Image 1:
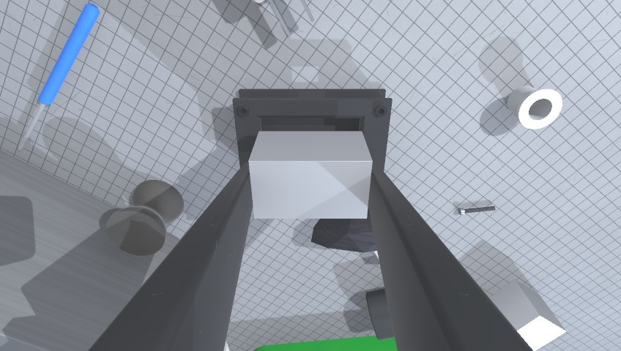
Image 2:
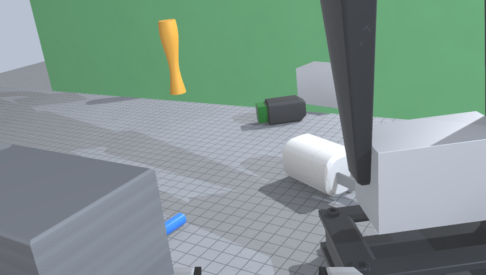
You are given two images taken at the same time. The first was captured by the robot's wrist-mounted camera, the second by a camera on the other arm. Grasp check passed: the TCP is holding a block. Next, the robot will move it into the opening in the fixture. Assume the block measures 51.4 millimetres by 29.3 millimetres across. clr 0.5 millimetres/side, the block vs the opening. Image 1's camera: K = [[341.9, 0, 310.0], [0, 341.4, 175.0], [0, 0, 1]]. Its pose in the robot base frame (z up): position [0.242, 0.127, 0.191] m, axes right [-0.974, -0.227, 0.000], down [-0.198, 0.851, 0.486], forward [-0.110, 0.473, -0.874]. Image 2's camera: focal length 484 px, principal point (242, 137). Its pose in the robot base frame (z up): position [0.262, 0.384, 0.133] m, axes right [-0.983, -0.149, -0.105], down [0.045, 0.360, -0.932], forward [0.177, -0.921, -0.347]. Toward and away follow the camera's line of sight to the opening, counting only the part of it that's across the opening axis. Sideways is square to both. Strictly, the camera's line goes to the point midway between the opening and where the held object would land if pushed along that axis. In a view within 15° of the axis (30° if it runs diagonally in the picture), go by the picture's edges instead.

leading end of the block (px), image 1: (310, 157)
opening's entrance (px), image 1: (310, 145)
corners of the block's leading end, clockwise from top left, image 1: (258, 131), (362, 131), (358, 182), (262, 182)
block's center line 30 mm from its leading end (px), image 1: (310, 187)
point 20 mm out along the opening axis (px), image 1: (310, 162)
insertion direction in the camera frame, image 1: [0.00, -0.49, 0.87]
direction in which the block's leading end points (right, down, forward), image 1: [0.00, -0.49, 0.87]
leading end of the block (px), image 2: (428, 207)
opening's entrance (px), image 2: (425, 226)
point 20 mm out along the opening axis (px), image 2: (427, 183)
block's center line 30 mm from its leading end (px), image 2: (430, 138)
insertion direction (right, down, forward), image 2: [0.11, 0.93, 0.35]
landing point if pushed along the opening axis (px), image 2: (428, 229)
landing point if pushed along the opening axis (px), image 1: (310, 149)

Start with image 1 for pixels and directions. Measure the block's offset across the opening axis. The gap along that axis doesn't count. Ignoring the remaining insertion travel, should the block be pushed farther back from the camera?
No.

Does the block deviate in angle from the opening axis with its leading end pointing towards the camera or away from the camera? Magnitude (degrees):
0°

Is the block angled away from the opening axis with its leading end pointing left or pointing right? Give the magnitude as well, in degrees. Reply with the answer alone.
0°

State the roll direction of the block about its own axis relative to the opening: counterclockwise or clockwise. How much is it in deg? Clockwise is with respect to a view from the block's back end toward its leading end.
0°

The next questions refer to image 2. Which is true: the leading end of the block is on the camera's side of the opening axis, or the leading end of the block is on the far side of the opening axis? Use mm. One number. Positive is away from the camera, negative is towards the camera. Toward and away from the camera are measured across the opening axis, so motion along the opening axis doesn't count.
-1.9

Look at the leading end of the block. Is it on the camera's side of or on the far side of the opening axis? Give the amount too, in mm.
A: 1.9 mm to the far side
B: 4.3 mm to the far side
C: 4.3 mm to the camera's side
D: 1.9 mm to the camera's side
D
